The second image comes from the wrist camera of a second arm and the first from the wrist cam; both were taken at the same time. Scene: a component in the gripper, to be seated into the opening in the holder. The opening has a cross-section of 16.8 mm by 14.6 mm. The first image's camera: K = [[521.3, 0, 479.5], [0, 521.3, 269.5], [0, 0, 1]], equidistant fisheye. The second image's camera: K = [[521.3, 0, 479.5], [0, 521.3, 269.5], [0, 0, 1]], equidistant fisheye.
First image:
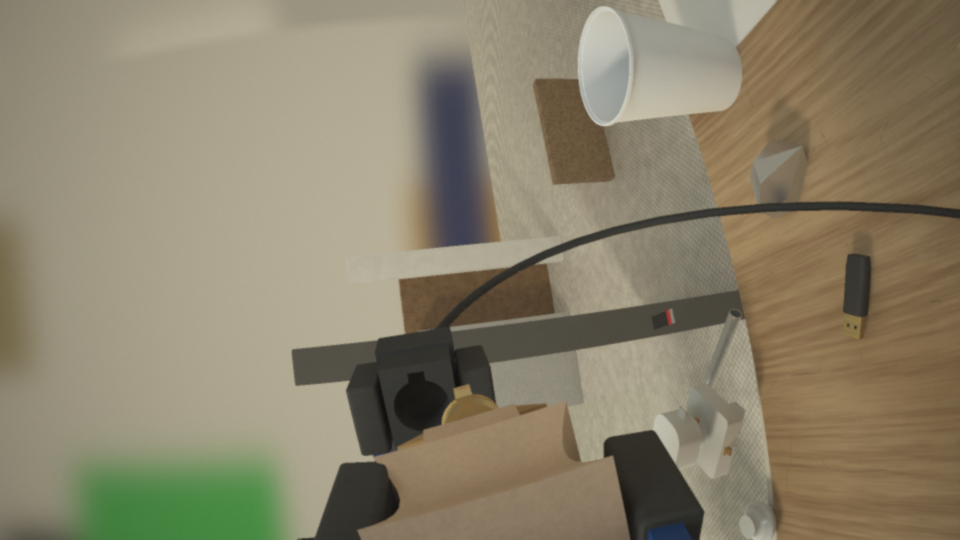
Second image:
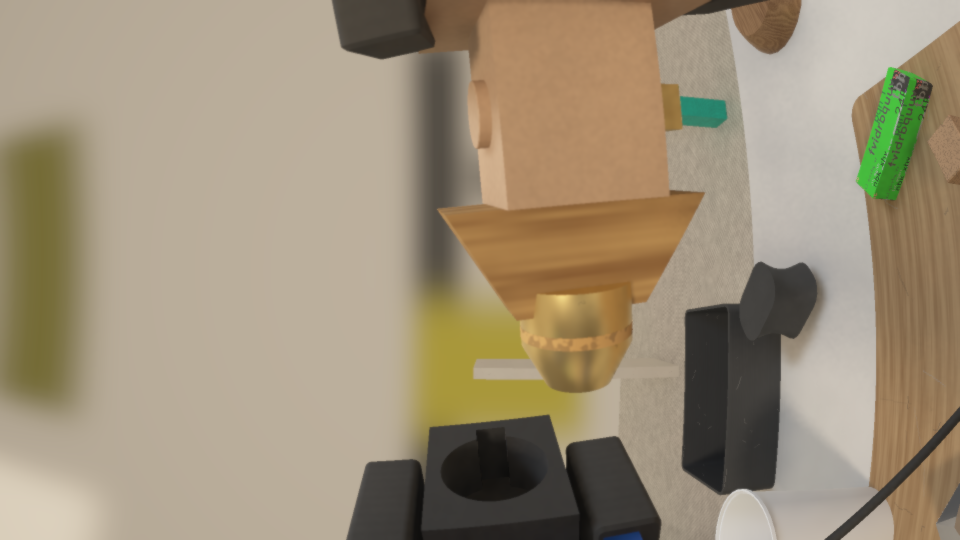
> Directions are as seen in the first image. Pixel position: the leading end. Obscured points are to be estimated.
(470, 414)

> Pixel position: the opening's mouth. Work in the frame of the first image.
(421, 406)

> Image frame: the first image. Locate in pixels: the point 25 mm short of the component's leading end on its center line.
(481, 458)

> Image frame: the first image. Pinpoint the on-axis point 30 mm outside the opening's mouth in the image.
(422, 464)

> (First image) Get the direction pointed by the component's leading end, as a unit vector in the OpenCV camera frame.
[-0.10, -0.07, 0.99]

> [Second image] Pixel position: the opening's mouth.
(494, 466)

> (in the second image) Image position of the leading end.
(578, 379)

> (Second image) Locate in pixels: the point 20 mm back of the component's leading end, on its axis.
(570, 221)

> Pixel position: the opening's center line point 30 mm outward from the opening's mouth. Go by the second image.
(471, 249)

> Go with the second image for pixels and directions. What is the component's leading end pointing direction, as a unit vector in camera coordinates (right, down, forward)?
[0.09, 0.98, 0.19]

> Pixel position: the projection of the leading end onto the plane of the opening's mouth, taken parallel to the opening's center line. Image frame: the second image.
(579, 452)

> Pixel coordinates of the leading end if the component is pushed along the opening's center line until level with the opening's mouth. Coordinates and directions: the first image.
(466, 396)

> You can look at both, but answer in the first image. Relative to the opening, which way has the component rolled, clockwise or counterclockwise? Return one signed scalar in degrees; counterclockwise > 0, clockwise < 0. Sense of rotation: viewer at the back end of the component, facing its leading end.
7

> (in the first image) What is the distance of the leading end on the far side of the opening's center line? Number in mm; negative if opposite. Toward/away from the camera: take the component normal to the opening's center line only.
-2

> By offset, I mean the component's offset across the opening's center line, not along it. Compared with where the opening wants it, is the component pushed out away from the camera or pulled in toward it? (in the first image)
Pulled in

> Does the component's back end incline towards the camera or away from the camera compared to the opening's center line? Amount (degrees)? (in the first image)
5 deg towards

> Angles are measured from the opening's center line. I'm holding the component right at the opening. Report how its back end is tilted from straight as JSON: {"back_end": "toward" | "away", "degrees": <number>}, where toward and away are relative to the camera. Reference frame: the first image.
{"back_end": "toward", "degrees": 5}
